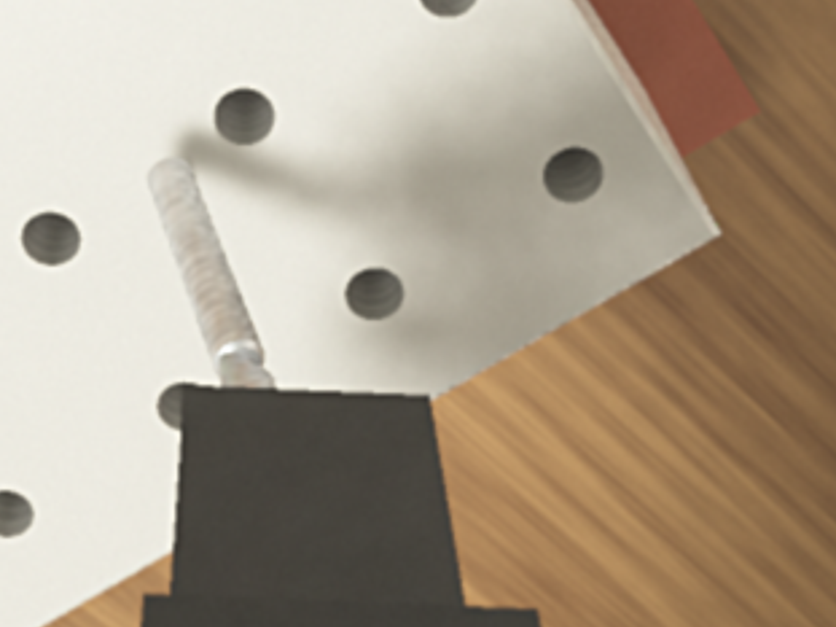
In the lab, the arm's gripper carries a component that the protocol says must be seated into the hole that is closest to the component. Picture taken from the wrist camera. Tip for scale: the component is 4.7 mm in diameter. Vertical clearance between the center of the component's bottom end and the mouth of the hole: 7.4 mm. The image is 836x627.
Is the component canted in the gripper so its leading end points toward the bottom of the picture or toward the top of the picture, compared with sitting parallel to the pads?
up
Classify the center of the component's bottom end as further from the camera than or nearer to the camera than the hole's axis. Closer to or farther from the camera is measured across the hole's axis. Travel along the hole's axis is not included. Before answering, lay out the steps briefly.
Leading end at (168, 174), hole at (244, 116)
Gap along the axis ≈ 7.4 mm
Pushed straight in, it lands at (171, 145)
Its miss has a component of 33.0 px further from the camera
Scale that way ≈ 9.03 px/mm
Offset = 33.0 / 9.03 = 3.7 mm
Answer: further
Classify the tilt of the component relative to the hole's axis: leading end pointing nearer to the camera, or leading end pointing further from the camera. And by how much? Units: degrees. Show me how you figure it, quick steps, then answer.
Leading end at (168, 174)
30 mm back along its center line: (239, 362)
If it were straight, that would be at (153, 315)
The difference has a component of 49.7 px further from the camera
At about 10.31 px/mm, that's 49.7 / 10.31 = 4.8 mm
Its tail end leans asin(4.8 / 30) = 9° that way, so its leading end points nearer to the camera
Answer: 9° nearer
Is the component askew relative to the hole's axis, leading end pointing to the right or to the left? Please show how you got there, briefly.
Leading end at (168, 174)
30 mm back along its center line: (239, 362)
If it were straight, that would be at (153, 315)
The difference has a component of 88.9 px to the right
At about 11.7 px/mm, that's 88.9 / 11.7 = 7.6 mm
Its tail end leans asin(7.6 / 30) = 15° that way, so its leading end points to the left
Answer: left
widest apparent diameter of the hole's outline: 62 px
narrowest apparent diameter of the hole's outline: 58 px
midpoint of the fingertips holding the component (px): (294, 542)
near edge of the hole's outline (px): (246, 87)
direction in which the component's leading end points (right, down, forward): [-0.25, -0.54, 0.80]
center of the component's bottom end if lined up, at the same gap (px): (244, 144)
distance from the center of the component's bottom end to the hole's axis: 8.2 mm
